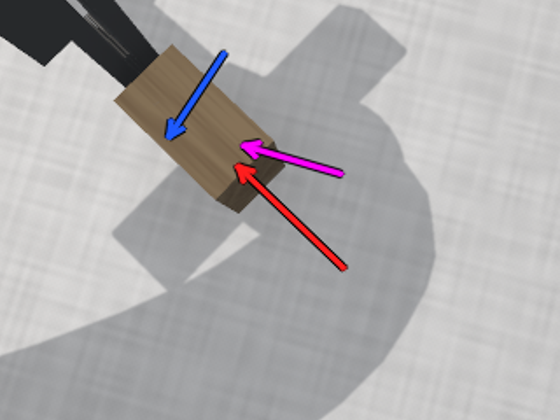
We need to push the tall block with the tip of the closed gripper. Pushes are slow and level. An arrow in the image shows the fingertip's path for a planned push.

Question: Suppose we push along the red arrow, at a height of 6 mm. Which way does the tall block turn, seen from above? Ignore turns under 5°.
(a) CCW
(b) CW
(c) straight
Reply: c
